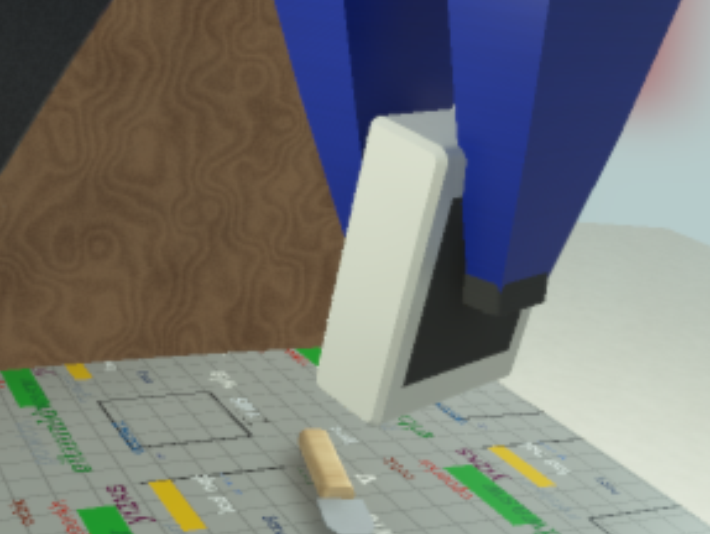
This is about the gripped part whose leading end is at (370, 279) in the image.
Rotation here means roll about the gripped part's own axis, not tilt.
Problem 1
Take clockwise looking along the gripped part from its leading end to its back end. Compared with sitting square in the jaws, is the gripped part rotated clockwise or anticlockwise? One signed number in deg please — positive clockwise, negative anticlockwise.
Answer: 12
